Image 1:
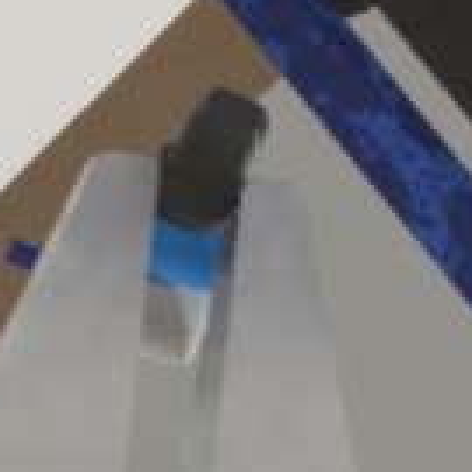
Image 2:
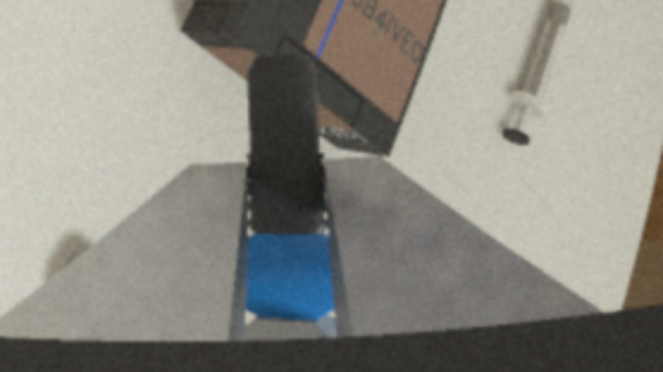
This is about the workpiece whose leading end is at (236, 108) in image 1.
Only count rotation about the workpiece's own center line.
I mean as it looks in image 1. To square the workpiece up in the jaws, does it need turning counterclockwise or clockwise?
Counterclockwise
